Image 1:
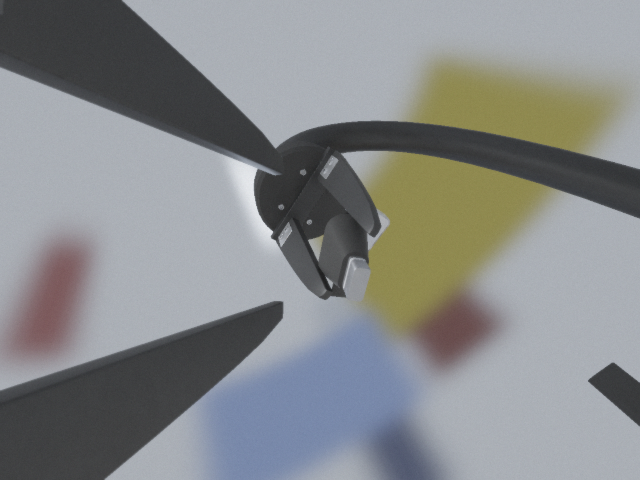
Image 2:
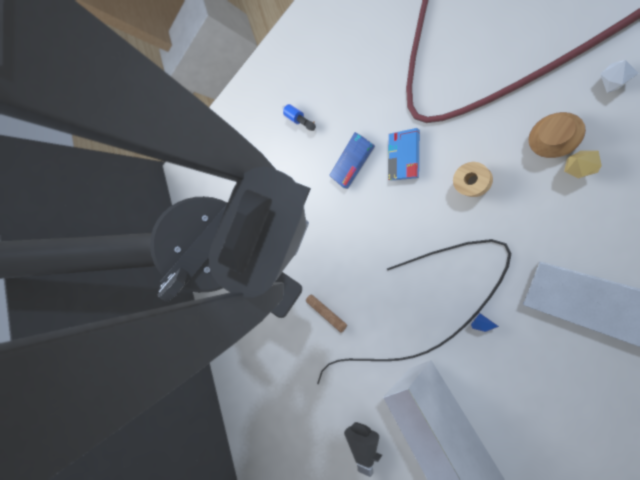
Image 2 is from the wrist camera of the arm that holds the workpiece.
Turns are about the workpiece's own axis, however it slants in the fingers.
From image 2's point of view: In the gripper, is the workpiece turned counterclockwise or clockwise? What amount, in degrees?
23° clockwise
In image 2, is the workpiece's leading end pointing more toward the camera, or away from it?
away
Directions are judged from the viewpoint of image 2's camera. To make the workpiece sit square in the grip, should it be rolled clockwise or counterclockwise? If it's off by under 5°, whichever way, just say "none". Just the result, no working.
counterclockwise
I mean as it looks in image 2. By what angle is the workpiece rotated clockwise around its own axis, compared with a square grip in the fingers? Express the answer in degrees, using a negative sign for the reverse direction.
23
